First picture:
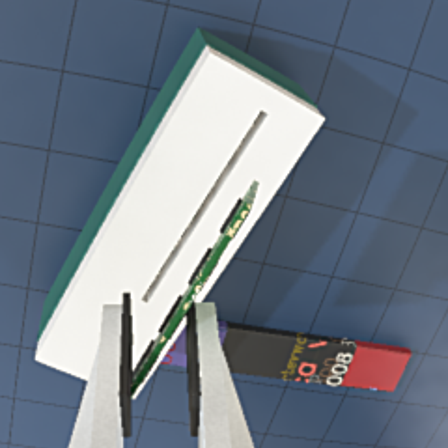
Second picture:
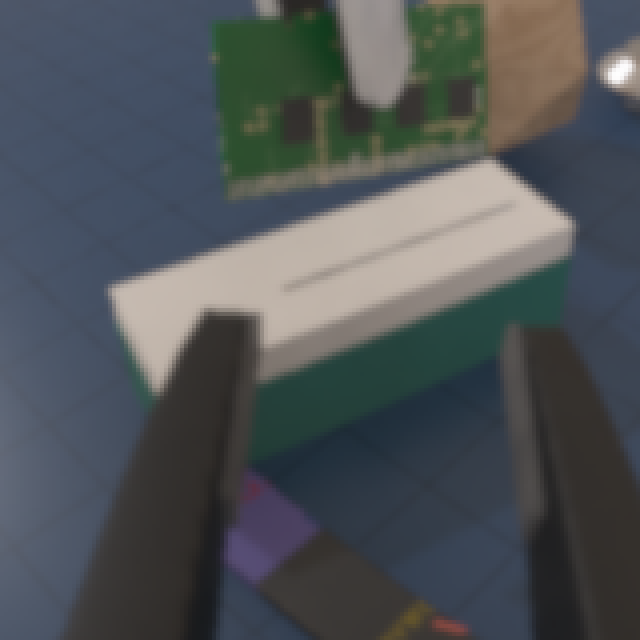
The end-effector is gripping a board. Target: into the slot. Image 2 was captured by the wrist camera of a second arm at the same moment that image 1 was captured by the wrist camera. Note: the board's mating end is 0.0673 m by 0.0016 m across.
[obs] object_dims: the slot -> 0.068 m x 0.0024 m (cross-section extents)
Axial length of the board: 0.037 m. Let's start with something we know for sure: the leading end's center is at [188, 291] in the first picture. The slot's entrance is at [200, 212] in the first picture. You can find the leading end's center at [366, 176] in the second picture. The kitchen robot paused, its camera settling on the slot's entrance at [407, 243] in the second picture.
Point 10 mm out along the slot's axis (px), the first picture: [204, 228]
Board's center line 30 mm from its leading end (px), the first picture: [169, 329]
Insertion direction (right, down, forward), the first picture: [-0.04, -0.54, 0.84]
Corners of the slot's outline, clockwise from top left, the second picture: [283, 285], [512, 201], [518, 205], [287, 291]
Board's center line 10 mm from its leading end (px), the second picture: [364, 132]
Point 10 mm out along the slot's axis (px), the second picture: [408, 210]
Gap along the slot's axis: 0.0243 m
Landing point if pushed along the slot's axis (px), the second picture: [367, 261]
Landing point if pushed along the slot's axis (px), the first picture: [182, 246]
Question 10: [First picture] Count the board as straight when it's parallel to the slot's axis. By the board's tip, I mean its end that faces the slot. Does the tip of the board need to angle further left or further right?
Further left
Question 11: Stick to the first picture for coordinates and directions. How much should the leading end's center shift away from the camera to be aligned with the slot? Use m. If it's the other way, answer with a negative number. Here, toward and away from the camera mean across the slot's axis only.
-0.0099
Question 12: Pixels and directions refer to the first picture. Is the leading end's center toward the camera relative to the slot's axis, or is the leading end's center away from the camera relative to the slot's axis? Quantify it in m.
Away, 0.0099 m
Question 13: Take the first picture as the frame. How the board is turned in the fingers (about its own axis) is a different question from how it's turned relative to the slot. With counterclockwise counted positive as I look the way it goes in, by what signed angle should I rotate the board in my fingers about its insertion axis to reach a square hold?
30.4°
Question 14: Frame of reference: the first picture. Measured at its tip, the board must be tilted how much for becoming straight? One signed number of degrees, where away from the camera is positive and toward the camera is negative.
-17.9°
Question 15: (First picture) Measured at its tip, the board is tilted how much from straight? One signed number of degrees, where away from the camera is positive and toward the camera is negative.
+17.9°
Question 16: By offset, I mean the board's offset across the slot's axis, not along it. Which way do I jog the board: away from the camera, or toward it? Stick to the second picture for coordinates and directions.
away
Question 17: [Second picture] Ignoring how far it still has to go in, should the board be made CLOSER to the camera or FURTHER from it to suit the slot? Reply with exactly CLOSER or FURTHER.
FURTHER
